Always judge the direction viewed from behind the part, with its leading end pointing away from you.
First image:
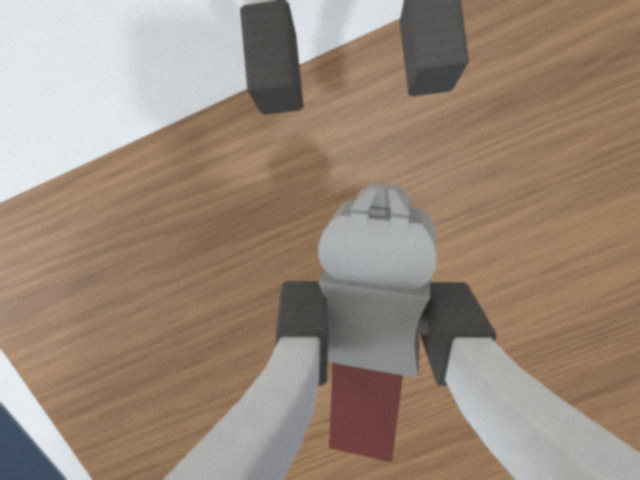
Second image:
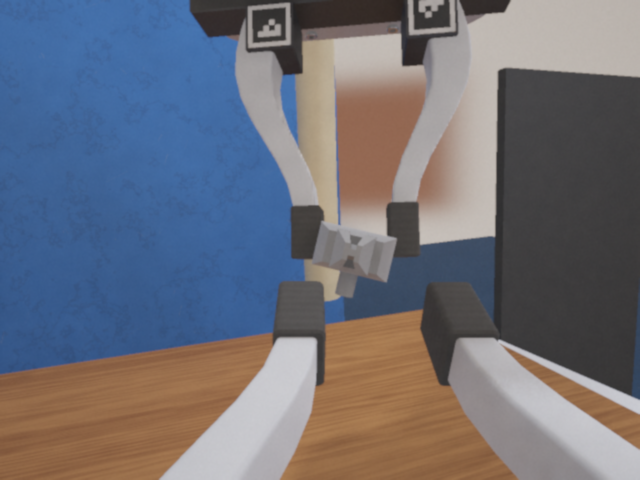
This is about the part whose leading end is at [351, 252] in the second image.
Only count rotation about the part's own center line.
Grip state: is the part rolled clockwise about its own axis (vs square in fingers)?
no
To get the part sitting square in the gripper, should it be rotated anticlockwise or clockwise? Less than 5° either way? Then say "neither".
clockwise
